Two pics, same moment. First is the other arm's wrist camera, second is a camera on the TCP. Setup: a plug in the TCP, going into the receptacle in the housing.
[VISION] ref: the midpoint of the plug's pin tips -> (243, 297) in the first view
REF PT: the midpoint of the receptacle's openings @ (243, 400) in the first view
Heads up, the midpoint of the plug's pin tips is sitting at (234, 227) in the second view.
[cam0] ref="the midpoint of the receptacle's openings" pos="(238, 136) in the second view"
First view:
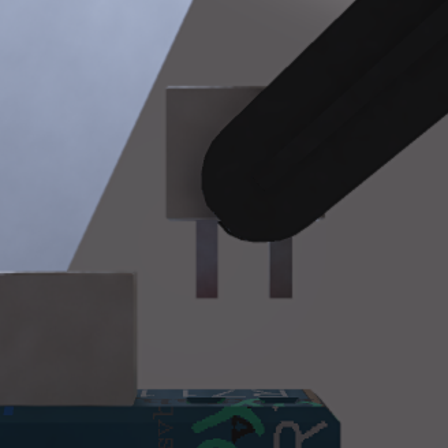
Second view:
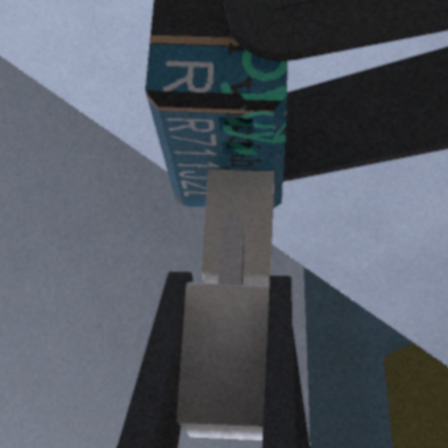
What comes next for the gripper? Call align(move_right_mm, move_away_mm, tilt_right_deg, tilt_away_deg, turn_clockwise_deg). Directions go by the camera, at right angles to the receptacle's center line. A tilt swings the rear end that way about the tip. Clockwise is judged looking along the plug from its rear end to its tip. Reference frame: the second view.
align(0.0, 0.0, 0, 0, 0)

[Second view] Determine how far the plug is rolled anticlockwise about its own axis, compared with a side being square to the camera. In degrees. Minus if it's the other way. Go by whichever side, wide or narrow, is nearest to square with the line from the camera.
3
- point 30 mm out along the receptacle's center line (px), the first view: (243, 217)
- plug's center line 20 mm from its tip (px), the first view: (243, 175)
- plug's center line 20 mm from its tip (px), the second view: (228, 345)
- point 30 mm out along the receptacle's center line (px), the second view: (230, 303)
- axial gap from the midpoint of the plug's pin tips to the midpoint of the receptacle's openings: 16.8 mm
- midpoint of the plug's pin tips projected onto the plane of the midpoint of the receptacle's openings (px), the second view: (238, 136)
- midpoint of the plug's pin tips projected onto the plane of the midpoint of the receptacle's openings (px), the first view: (243, 400)

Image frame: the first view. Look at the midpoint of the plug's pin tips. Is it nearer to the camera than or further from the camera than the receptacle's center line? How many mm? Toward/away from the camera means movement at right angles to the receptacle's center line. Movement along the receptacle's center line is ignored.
0.0 mm

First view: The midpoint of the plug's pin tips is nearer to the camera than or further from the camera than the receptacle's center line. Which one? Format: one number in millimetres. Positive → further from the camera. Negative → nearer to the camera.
0.0
